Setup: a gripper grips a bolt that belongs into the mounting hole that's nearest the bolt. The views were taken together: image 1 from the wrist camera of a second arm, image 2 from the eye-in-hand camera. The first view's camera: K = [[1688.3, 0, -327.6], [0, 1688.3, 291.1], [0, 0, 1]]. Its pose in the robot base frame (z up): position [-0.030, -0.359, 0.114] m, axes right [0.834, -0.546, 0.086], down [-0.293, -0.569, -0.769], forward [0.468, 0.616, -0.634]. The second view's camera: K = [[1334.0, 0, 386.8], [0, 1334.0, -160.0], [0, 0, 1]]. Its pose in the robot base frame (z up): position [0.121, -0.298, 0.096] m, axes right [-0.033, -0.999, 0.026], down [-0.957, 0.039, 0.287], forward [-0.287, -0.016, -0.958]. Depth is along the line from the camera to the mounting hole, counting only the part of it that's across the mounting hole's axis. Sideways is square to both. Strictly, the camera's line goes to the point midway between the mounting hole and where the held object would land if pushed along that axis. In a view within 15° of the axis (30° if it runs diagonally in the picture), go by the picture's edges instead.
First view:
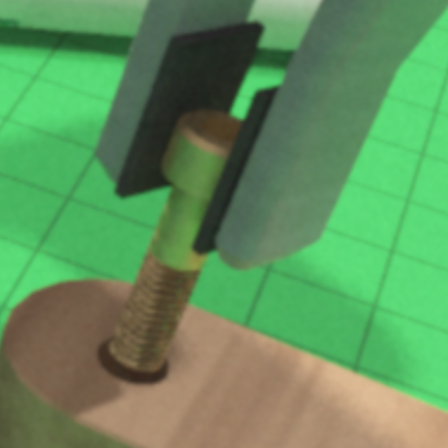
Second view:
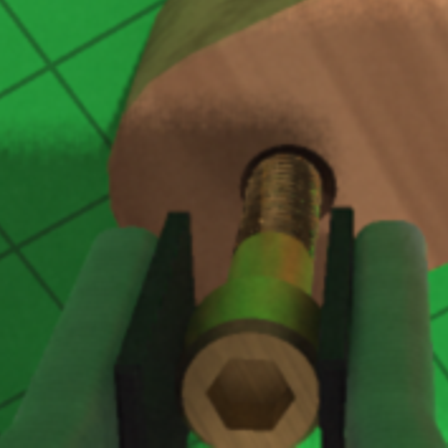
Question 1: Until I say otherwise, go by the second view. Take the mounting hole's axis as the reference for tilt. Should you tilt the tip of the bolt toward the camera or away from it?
toward
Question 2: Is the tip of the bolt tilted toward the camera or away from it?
away
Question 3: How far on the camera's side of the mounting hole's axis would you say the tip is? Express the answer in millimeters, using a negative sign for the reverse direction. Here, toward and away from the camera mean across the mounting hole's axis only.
0
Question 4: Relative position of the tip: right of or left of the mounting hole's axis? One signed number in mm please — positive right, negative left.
0
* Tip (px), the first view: (135, 355)
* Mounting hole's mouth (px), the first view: (133, 360)
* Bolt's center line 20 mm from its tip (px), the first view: (212, 165)
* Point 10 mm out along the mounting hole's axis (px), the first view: (163, 274)
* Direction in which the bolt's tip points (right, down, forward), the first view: [-0.16, 0.81, 0.57]
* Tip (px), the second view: (285, 186)
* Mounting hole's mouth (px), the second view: (288, 187)
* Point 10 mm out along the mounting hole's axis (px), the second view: (281, 277)
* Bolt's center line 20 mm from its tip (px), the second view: (257, 356)
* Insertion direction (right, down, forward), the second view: [-0.03, -0.29, 0.96]
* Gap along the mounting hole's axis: 0 mm
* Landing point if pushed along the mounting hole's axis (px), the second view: (285, 183)
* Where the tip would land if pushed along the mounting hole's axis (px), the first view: (134, 358)
